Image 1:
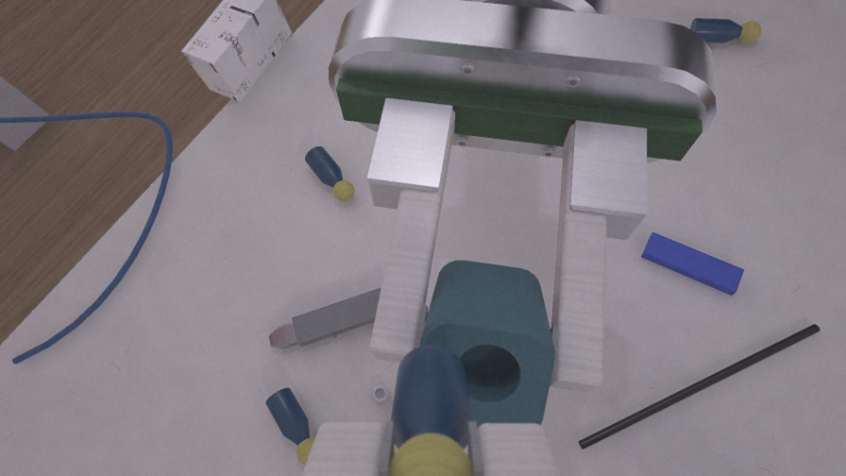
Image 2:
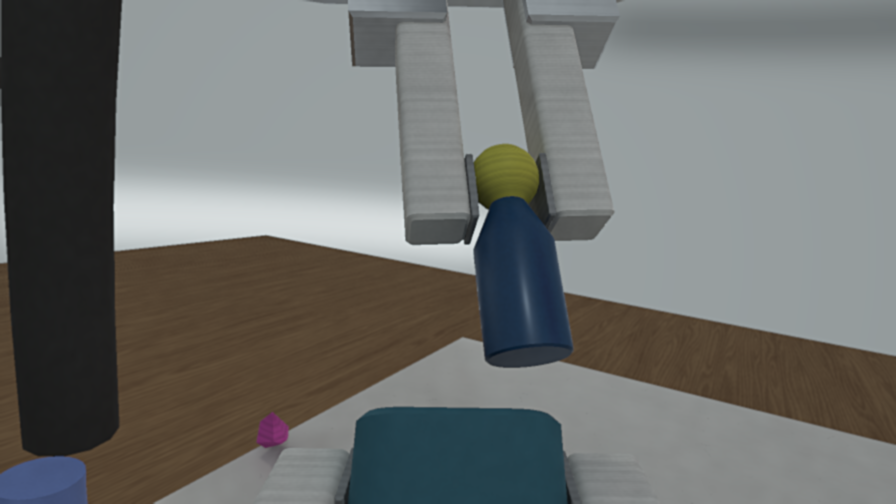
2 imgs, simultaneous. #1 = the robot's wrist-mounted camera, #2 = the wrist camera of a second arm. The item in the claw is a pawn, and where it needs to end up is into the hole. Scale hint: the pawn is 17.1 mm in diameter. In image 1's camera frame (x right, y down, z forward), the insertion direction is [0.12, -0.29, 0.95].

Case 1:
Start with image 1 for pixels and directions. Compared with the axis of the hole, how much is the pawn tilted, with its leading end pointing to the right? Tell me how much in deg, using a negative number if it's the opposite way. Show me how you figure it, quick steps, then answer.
Leading end at x=431, y=375
30 mm back along its center line: x=431, y=446
If it were straight, that would be at x=414, y=456
The difference has a component of 15.4 px to the right
At about 5.09 px/mm, that's 15.4 / 5.09 = 3.0 mm
Its back end leans asin(3.0 / 30) = 6° that way, so its leading end points to the left
Final answer: -6
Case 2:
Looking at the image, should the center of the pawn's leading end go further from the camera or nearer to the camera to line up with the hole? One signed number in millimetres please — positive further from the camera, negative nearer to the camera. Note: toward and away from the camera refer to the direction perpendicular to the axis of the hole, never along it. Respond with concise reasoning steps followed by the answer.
Image 1: leading end at x=431, y=375, hole at x=487, y=374
Image 2: leading end at x=529, y=357, hole at x=452, y=425
Let g be the gap along the axis, d the offset away from image 1's camera, and s the offset to the right in image 1
s ≈ -14.5 mm
In image 1 it looks 1.1 mm out along the axis: 0.51 g + 0.86 d + 0.08 s = 1.1
In image 2 it looks 12.7 mm out along the axis: 0.98 g - 0.22 d = 12.7
Solving: g = 12.0 mm, d = -4.5 mm
Final answer: 4.5
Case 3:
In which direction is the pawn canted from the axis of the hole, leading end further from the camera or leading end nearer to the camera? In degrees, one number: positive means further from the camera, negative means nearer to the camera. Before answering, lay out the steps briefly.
If it were straight, the pawn would be seen about 32° from end-on
It's seen about 26° from end-on
Its back end leans 32 - 26 = 6° nearer to the camera, so its leading end points further from the camera
Final answer: 6
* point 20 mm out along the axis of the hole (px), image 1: x=486, y=418
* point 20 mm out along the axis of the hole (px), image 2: x=453, y=326
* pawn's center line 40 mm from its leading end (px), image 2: x=504, y=179
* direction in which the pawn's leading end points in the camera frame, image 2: [0.08, 0.91, -0.41]
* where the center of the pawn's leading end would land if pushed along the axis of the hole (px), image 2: x=532, y=421
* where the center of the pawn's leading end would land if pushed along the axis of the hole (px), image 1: x=436, y=352
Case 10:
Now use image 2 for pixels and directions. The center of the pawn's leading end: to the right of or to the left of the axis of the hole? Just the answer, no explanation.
right
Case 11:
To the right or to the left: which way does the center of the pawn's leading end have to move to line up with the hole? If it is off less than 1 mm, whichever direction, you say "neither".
left
